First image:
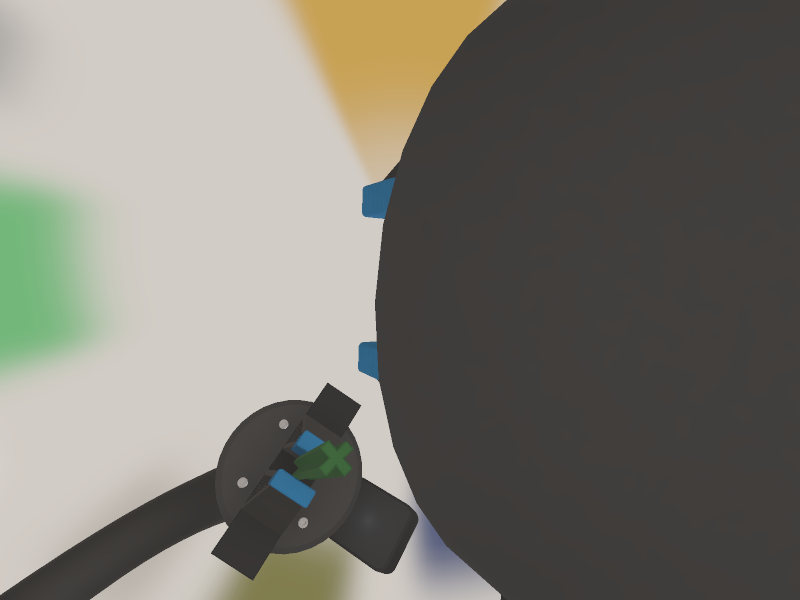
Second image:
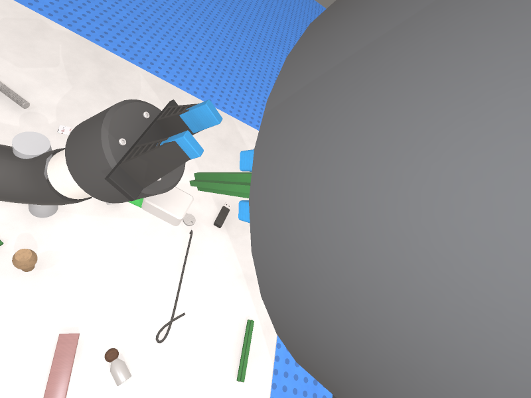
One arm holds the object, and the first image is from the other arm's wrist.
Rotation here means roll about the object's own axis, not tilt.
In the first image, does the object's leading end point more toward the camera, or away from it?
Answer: Toward
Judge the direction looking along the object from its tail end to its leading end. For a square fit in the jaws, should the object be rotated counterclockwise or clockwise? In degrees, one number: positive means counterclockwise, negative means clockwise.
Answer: -15
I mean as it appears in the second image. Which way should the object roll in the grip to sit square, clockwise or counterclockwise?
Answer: Clockwise
